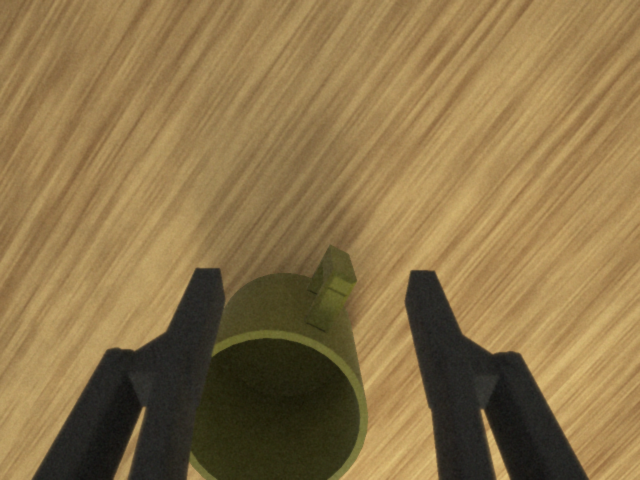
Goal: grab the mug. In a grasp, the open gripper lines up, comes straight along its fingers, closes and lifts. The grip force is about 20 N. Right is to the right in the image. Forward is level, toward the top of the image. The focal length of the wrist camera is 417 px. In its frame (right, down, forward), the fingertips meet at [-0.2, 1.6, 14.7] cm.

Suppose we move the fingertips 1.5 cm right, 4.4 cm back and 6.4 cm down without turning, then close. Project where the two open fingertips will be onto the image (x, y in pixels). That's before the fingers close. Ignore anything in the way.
[282, 326] and [406, 328]

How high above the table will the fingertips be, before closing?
4.1 cm

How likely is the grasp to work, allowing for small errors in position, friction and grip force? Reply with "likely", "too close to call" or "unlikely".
likely

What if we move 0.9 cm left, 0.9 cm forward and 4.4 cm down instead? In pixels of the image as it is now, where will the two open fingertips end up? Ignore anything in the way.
[222, 234] and [367, 236]

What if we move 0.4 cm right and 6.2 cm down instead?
[258, 245] and [388, 247]
